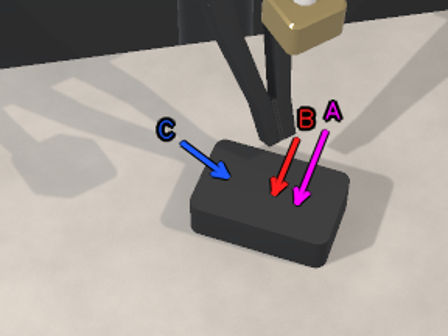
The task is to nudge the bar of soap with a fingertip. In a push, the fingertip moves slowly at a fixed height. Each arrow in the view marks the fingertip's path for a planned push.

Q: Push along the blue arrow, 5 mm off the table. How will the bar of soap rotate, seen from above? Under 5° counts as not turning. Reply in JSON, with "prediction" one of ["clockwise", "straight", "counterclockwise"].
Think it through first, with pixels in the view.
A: The push goes from [182, 143] to [226, 176].
In the view, it goes mostly right.
The center of mass is at [269, 202]. Projected to the push's height, it's at [269, 209].
The push's line passes through the center of mass.
Pushing right, through the center of mass, slides it with almost no turn.
Answer: {"prediction": "straight"}
